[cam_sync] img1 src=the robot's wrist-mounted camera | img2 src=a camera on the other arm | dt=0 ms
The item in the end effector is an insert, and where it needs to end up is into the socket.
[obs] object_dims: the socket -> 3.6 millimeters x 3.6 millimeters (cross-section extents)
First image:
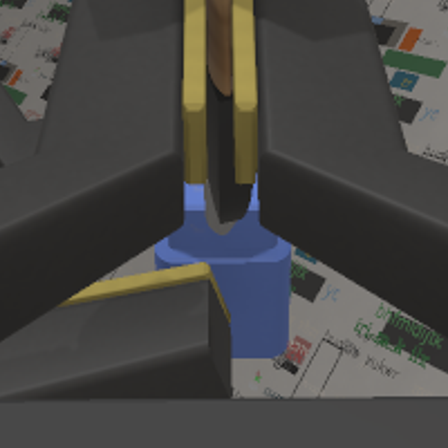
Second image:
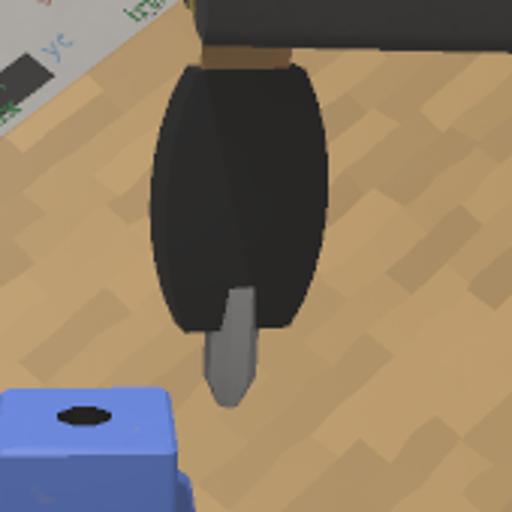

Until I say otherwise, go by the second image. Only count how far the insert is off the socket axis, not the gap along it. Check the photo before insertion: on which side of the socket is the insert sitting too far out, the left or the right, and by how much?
The right, 9.6 mm
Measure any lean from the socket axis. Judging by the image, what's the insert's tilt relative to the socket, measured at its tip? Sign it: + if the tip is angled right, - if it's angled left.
-2.0°
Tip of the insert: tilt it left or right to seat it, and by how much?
Right by 2.0°
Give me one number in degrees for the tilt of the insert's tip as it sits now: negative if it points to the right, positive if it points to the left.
+2.0°
